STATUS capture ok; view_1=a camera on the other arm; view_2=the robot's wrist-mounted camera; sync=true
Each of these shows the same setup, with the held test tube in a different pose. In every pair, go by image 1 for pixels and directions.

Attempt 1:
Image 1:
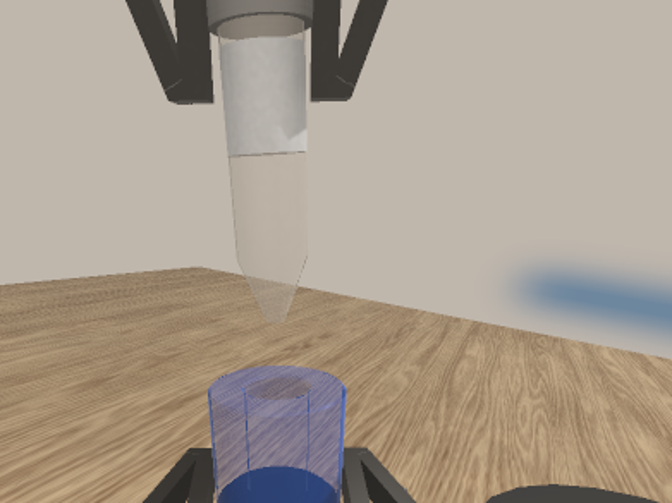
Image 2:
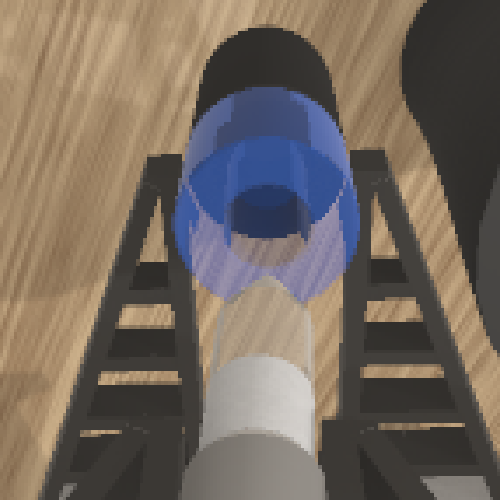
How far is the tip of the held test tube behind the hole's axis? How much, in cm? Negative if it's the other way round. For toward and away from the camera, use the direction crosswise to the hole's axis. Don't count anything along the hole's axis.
-0.18
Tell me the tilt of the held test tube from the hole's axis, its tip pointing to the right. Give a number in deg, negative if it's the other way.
2
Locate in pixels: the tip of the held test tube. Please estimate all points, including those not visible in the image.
(275, 321)

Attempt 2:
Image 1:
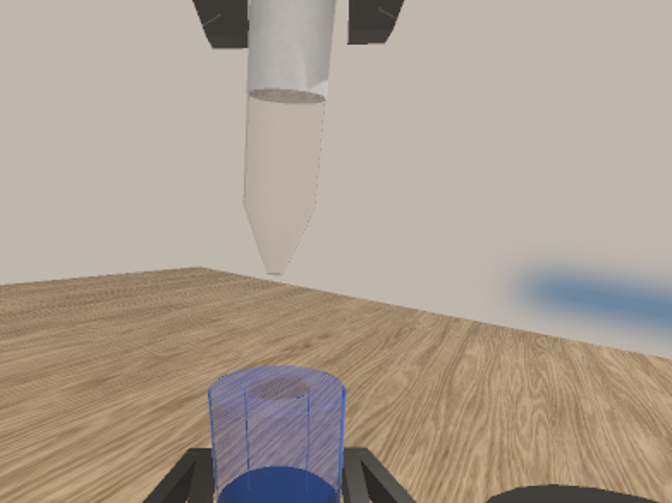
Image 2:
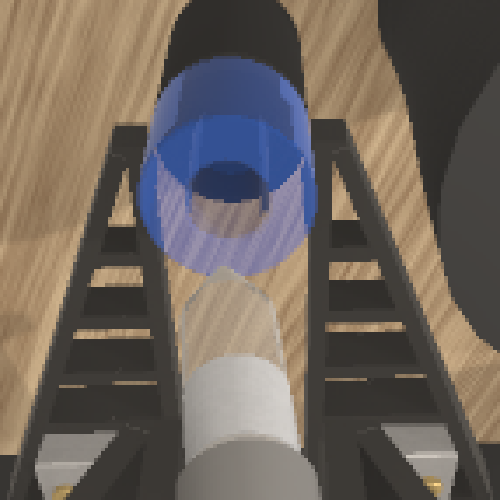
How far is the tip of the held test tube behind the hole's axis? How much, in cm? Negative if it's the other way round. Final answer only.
0.00
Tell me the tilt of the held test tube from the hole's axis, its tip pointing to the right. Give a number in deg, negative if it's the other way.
-5
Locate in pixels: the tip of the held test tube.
(275, 273)

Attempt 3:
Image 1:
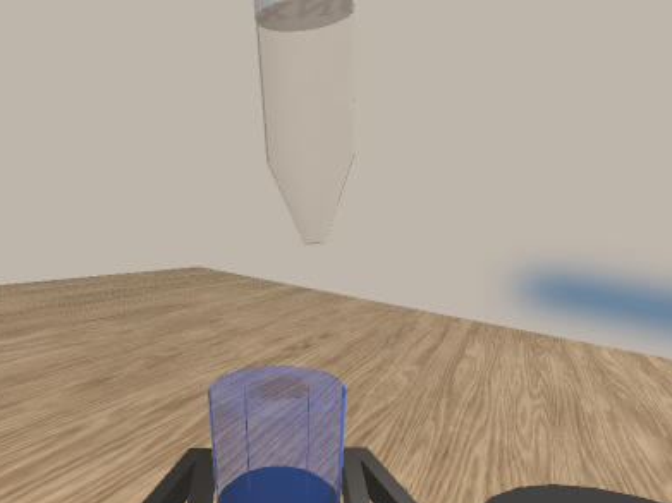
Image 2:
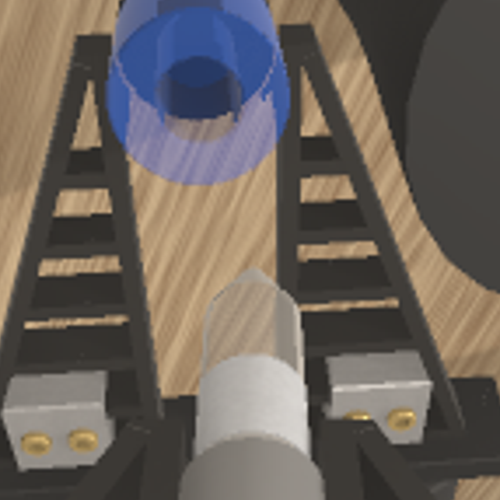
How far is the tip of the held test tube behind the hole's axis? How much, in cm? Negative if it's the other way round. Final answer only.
-1.05
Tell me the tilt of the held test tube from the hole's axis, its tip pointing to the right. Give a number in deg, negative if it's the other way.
4
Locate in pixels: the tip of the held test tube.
(314, 243)

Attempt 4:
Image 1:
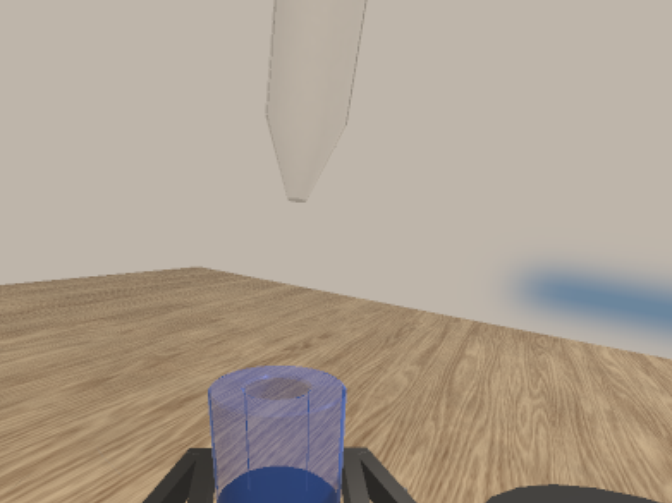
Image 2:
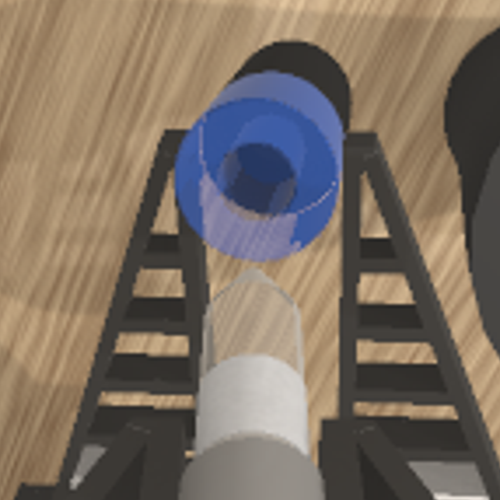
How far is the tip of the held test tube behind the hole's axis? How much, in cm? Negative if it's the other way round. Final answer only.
-0.28
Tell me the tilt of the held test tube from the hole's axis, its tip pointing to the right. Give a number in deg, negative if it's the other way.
-7
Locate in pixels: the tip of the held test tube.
(296, 200)
